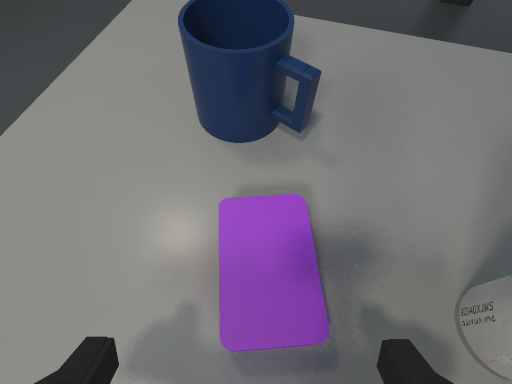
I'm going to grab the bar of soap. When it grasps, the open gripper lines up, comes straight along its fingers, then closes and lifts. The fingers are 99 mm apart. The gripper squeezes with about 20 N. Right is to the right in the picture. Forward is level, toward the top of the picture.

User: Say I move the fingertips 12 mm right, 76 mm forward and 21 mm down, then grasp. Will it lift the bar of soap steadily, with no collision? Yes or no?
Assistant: No

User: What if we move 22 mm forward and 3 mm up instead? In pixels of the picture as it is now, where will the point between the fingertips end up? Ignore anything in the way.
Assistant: (249, 289)

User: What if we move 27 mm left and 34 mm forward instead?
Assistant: (187, 262)

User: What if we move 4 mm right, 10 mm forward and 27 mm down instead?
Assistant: (256, 328)
